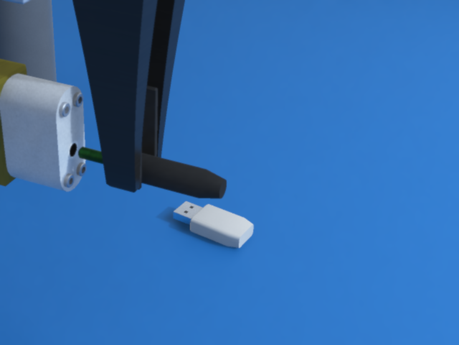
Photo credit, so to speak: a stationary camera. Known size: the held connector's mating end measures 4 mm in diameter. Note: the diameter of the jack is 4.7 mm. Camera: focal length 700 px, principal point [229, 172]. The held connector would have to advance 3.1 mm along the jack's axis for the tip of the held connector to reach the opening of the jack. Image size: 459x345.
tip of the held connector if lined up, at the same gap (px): [81, 152]
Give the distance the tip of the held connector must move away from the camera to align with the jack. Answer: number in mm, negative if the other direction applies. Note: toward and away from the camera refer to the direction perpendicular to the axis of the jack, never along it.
0.7
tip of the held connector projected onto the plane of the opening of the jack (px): [72, 149]
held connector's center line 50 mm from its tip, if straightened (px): [220, 187]
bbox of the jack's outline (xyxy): [69, 143, 76, 156]
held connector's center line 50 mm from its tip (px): [219, 188]
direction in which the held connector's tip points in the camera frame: [-0.93, -0.23, 0.29]
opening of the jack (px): [73, 149]
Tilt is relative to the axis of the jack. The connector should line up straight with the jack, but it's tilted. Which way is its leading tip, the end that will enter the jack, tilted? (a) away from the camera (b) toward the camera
a
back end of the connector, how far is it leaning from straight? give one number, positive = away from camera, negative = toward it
-2°
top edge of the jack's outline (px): [74, 143]
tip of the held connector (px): [80, 152]
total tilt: 2°
